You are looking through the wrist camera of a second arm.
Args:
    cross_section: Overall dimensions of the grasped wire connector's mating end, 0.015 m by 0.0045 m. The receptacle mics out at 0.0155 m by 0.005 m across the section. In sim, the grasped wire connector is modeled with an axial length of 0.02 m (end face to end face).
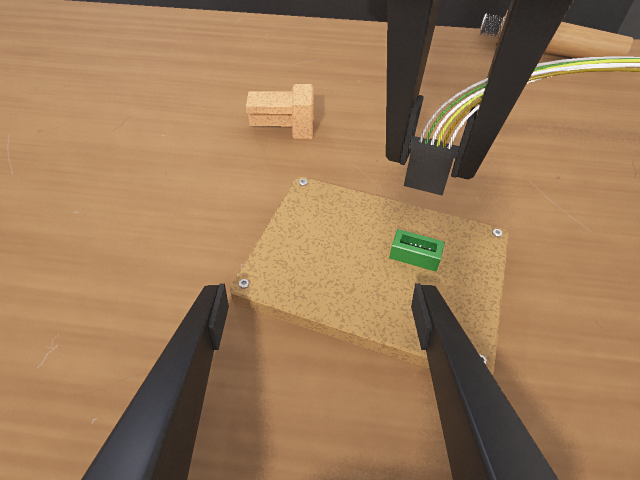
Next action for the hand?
Move the grasped wire connector 0.39 cm right and 0.28 cm closer to the camera. Then push it straight in.
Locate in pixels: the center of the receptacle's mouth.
(418,243)
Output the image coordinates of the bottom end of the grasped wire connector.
(423,187)
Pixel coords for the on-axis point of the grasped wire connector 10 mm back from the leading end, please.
(429,167)
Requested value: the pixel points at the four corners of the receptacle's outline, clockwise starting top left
(402,234), (437,243), (435,252), (399,242)
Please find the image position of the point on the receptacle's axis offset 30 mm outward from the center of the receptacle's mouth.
(433,191)
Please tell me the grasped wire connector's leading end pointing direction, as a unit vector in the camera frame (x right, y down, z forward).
[-0.01, 0.67, 0.75]
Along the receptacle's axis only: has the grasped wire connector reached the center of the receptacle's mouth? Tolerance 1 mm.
No
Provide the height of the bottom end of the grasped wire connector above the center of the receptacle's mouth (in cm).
2.84
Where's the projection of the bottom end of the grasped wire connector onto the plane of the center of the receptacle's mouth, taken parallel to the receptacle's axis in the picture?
(410,236)
